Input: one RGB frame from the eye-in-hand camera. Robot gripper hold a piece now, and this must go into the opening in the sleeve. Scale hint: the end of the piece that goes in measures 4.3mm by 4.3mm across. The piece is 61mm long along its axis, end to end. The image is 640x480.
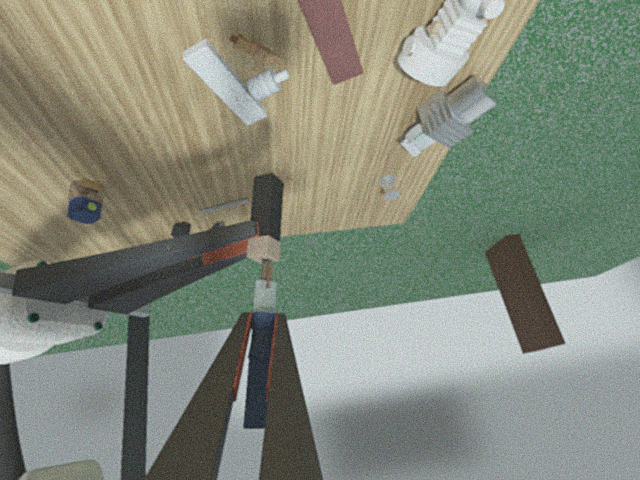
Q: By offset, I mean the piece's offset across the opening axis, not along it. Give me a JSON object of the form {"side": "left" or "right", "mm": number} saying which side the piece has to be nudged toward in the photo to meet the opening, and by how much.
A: {"side": "left", "mm": 2}

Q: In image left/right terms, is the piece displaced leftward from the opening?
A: No

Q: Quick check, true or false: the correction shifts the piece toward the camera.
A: False
